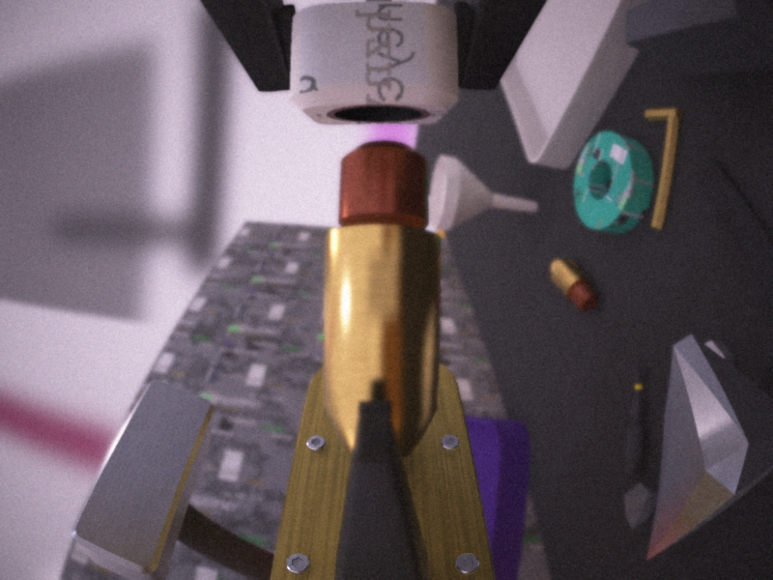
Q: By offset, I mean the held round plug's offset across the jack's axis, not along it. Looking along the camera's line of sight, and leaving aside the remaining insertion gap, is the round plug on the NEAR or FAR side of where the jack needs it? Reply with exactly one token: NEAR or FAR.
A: NEAR

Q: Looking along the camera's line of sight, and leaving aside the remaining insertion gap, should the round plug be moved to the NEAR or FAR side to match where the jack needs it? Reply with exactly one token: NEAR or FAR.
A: FAR

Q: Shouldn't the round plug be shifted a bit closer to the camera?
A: No

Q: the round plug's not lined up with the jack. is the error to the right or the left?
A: to the right

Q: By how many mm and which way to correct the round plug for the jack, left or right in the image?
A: 1.0 mm left

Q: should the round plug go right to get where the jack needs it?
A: no

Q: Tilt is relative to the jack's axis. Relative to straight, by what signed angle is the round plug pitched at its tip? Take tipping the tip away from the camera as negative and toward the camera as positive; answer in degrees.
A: -19.4°
